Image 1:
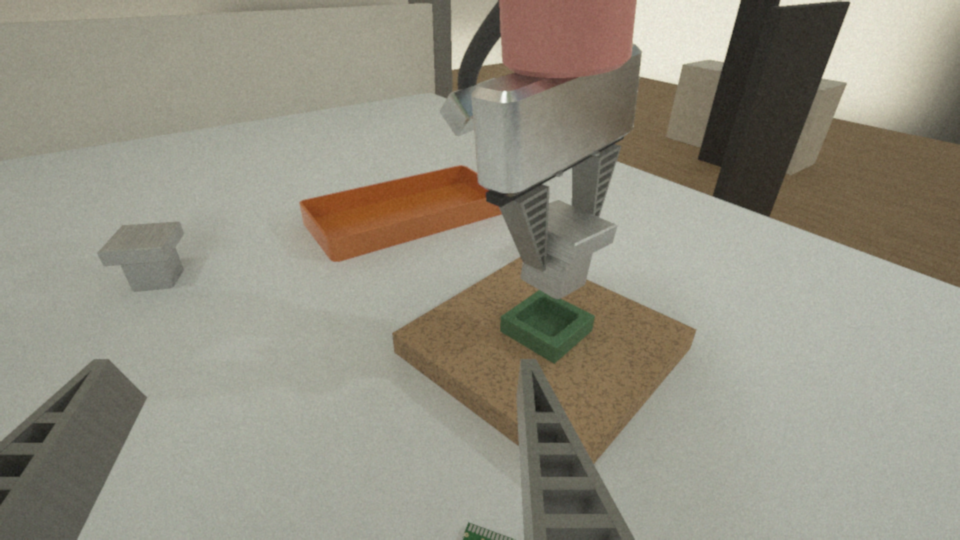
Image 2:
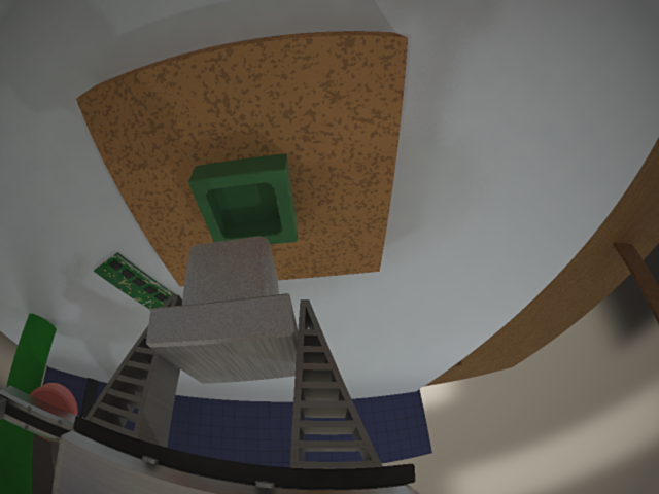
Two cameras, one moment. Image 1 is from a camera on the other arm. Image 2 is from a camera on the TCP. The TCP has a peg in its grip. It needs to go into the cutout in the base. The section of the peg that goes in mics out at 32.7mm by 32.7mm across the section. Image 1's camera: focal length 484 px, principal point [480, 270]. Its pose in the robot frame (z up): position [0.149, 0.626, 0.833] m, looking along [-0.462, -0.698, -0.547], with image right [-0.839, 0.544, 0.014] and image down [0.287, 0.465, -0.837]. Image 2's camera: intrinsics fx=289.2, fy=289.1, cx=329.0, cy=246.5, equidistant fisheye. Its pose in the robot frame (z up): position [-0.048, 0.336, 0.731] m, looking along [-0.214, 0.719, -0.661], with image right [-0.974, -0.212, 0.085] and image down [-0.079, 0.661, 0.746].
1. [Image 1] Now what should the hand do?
Swing the peg's tail end 4° left and 3° toward the camera, pivoting on its leading end. Move the peg 1.2 mm left and 1.9 mm away from the camera. Then push it straight in.
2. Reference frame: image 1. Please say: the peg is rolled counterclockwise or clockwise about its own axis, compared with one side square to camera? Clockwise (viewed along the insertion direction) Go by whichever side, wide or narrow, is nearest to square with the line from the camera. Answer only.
Clockwise
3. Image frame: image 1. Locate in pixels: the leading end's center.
[552, 280]
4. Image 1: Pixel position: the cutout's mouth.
[546, 315]
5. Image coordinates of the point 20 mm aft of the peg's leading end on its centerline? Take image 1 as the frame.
[558, 253]
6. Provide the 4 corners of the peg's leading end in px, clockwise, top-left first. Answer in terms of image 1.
[517, 277], [548, 262], [587, 283], [557, 300]
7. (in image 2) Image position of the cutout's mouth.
[245, 213]
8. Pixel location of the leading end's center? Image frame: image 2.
[236, 265]
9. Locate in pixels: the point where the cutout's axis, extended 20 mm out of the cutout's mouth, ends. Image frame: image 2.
[239, 243]
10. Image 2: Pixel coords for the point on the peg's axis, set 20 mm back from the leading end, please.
[235, 307]
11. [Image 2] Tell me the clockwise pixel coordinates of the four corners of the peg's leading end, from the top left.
[186, 246], [267, 235], [278, 282], [212, 290]
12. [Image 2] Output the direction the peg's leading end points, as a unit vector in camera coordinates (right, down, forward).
[-0.17, -0.76, 0.63]
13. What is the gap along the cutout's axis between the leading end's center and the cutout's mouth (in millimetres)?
30.7 mm
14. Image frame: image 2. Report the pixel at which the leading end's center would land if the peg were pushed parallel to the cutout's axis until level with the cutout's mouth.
[244, 216]
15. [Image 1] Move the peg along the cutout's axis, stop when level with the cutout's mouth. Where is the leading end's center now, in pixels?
[548, 317]
